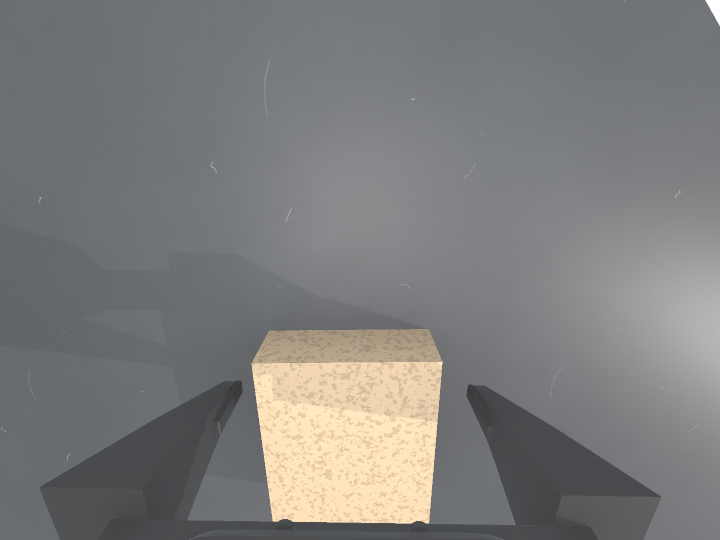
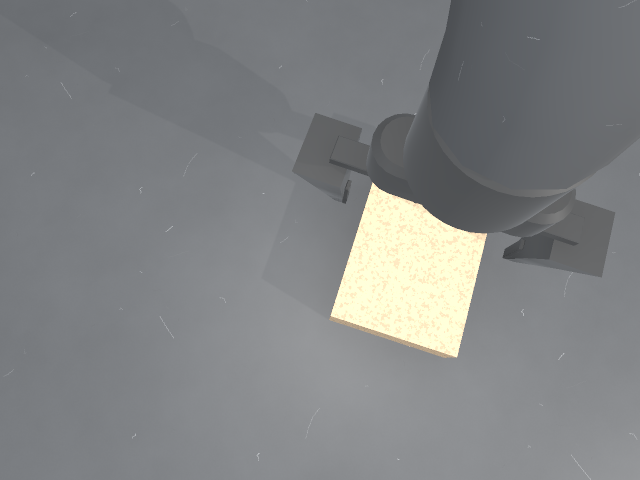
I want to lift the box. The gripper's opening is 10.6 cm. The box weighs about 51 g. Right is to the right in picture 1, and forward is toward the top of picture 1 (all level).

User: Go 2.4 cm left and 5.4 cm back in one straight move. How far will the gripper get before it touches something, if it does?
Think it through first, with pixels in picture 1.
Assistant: Path of the gripper's tip: (355, 387) to (309, 473)
Height above the table: 0.9 cm to 0.9 cm
After 4.3 cm, a finger hits the box at (431, 489).
Answer: About 4.3 cm
